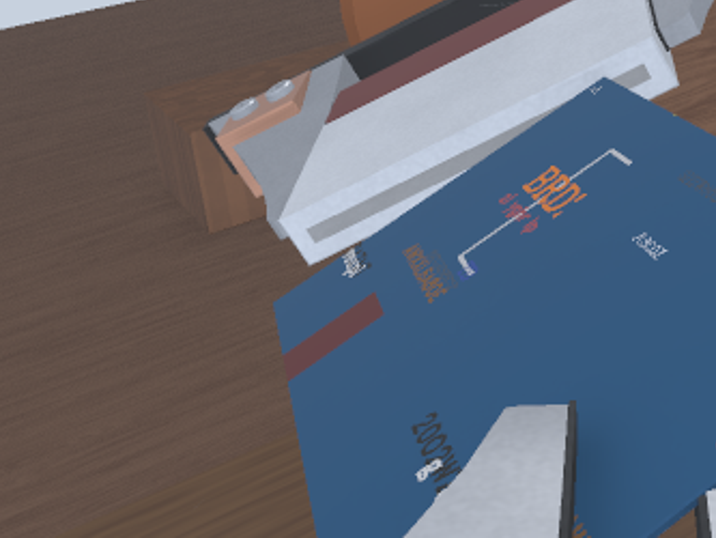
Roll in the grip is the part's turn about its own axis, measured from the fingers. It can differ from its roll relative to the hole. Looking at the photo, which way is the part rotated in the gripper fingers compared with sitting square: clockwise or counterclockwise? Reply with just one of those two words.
counterclockwise
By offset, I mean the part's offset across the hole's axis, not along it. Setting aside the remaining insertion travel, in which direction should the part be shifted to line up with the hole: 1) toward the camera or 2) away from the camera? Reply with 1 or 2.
1
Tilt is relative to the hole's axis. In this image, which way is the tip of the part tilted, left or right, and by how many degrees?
Left, 14.6 degrees
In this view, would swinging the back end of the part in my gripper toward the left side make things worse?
No
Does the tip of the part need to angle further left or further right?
Further right
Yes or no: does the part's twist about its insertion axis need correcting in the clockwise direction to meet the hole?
Yes
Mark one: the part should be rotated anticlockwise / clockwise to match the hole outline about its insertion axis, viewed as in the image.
clockwise
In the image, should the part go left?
No
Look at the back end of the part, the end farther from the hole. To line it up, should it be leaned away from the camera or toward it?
Away
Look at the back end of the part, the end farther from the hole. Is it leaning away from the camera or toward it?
Toward it
